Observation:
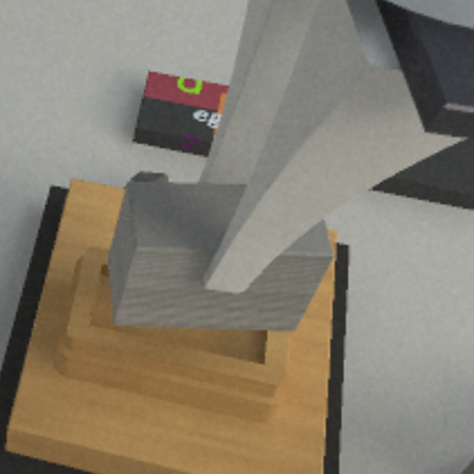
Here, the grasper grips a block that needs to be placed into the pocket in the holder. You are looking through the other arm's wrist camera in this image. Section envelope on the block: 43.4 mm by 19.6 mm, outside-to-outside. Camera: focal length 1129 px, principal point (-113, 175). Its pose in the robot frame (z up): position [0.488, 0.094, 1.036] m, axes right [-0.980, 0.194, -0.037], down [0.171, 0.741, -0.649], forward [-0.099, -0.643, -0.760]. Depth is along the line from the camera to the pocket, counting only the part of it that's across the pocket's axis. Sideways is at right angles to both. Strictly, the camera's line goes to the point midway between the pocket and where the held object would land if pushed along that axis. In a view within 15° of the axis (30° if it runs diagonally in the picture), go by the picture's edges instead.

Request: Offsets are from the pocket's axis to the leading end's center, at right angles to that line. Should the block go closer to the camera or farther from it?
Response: Farther

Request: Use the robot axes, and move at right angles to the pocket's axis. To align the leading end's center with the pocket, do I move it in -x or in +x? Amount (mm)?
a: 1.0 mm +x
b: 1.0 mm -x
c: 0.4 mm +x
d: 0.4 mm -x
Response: a

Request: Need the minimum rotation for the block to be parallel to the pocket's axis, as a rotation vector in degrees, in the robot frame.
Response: [2, 1, 0]

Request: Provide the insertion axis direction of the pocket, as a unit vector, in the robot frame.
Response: [0.00, 0.00, -1.00]

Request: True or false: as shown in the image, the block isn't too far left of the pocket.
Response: True

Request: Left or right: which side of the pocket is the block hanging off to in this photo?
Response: right

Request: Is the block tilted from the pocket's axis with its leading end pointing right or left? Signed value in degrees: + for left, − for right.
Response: 2

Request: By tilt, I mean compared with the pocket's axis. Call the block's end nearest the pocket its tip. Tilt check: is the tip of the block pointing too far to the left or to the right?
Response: left

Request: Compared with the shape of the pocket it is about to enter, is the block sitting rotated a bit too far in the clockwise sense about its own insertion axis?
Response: No

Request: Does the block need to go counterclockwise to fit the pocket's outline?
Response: No

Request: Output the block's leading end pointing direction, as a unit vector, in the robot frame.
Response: [0.03, -0.03, -1.00]
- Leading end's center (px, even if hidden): (198, 295)
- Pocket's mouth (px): (180, 312)
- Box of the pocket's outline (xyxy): [88, 263, 270, 364]
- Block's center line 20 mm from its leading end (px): (216, 248)
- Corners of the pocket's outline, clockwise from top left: (102, 263), (270, 299), (264, 364), (88, 324)
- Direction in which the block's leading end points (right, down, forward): [0.01, 0.63, 0.78]
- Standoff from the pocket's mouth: 13.0 mm
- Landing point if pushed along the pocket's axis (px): (189, 324)
